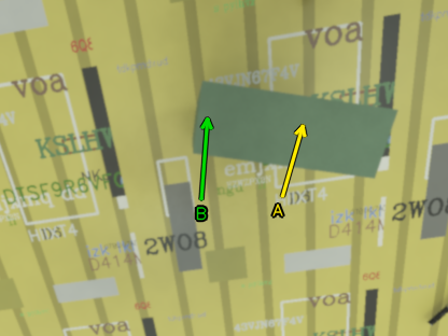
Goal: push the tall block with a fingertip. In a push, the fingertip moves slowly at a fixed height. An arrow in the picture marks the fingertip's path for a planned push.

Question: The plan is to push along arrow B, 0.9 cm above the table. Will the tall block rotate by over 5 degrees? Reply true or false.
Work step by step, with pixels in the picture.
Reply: The push goes from [201, 198] to [207, 119].
In the picture, it goes mostly up.
The center of mass is at [262, 130]. Projected to the push's height, it's at [247, 129].
The push's line passes left of the center of mass.
Pushing up, left of the center of mass, turns it clockwise.
Answer: true
